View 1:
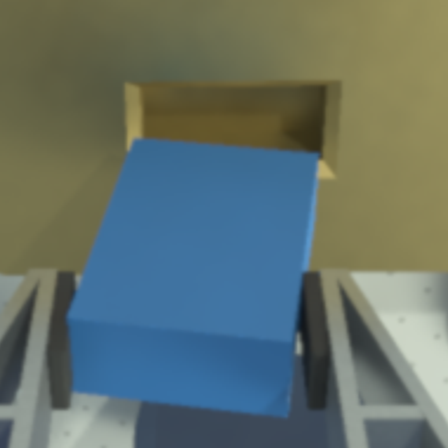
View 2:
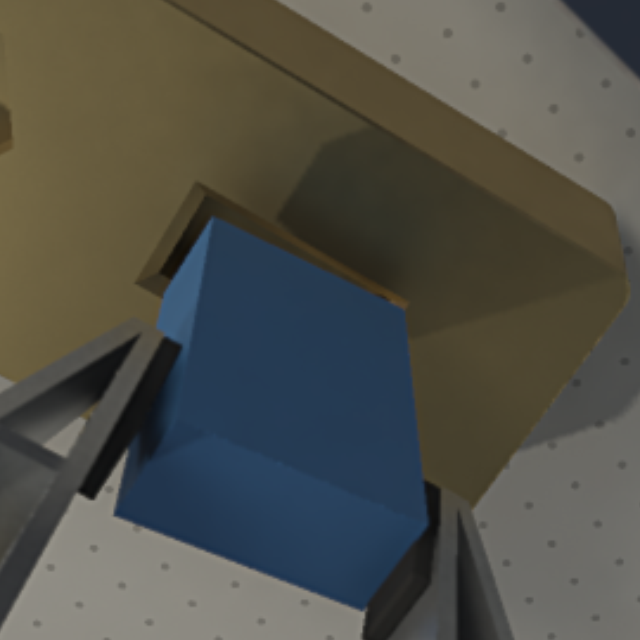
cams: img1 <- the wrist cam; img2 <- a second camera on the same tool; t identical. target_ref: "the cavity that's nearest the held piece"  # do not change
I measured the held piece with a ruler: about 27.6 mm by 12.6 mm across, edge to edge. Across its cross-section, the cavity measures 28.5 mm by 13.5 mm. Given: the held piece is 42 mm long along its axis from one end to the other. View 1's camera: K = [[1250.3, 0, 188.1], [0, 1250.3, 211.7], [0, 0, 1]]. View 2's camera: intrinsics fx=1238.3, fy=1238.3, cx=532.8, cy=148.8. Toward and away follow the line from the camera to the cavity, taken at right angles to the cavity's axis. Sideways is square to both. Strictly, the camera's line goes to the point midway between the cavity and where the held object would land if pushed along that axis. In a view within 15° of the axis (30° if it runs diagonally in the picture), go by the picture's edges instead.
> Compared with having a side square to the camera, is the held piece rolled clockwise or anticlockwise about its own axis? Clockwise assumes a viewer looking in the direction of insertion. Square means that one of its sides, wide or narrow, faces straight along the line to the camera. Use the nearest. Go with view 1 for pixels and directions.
anticlockwise
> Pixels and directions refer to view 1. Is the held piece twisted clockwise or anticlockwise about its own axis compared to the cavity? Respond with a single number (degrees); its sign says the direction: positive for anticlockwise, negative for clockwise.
-1
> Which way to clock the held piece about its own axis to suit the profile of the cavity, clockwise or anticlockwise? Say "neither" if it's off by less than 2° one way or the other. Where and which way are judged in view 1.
neither
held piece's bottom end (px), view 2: (286, 301)
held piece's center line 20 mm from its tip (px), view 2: (281, 392)
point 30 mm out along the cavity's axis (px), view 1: (239, 248)
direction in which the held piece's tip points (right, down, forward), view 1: [0.16, -0.58, 0.80]
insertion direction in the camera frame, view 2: [-0.01, -0.33, 0.94]
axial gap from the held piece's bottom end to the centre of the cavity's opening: 7.7 mm
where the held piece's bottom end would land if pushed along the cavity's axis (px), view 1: (223, 153)
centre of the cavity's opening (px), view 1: (233, 131)
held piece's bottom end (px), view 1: (224, 180)
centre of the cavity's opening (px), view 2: (272, 293)
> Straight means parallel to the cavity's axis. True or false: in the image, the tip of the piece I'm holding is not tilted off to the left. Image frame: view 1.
True
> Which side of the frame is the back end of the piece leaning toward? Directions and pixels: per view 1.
Left
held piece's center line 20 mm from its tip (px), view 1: (204, 261)
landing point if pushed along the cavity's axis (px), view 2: (296, 275)
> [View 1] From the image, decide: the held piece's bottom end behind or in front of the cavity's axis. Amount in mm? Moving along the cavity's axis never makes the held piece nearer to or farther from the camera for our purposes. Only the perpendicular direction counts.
behind, 3.9 mm
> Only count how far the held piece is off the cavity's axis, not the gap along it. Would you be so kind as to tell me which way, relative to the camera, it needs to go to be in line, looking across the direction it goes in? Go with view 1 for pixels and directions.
Toward the camera
